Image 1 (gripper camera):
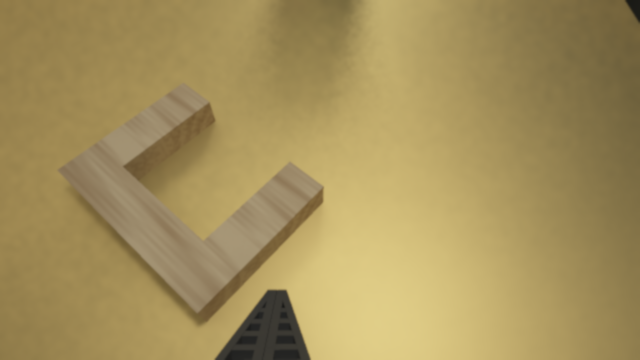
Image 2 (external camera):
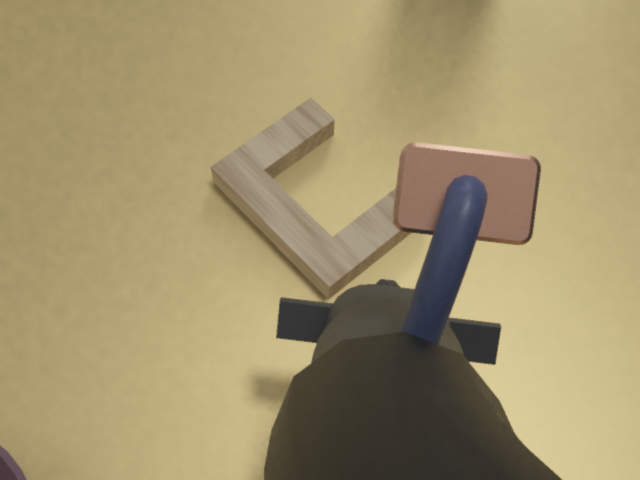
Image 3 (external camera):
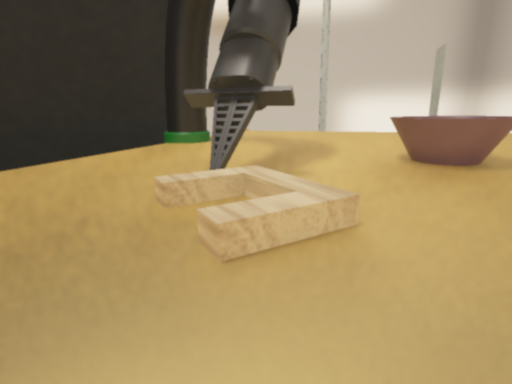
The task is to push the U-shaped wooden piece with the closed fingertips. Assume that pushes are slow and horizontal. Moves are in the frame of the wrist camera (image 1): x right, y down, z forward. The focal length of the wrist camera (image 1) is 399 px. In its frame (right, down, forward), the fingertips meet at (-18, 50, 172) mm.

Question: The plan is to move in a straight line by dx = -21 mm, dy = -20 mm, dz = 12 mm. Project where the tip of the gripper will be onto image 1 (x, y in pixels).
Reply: (233, 246)

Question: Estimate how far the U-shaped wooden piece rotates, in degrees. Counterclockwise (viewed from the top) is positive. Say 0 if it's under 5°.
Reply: 0
